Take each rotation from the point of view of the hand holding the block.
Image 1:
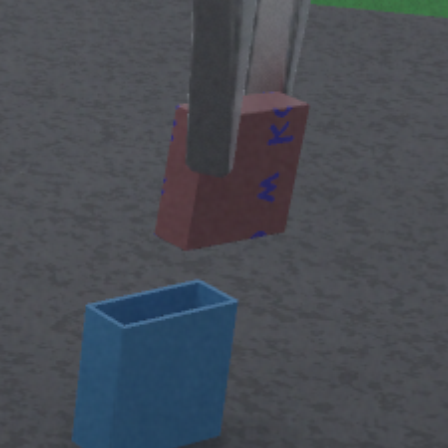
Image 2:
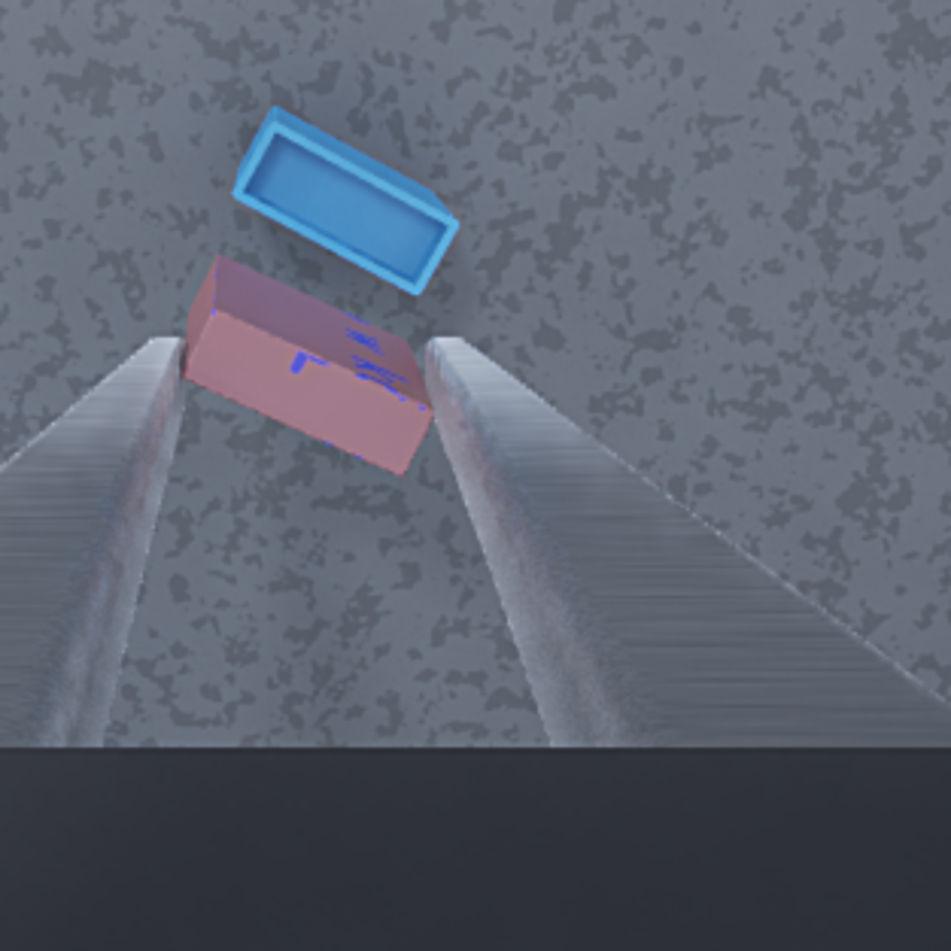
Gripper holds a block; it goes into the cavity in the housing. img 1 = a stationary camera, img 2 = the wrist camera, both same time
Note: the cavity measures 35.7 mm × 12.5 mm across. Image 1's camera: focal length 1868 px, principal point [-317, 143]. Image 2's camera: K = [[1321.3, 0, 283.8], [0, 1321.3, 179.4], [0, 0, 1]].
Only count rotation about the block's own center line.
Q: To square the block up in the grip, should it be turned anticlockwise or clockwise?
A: Anticlockwise
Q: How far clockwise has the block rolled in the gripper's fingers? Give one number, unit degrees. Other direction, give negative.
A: 26
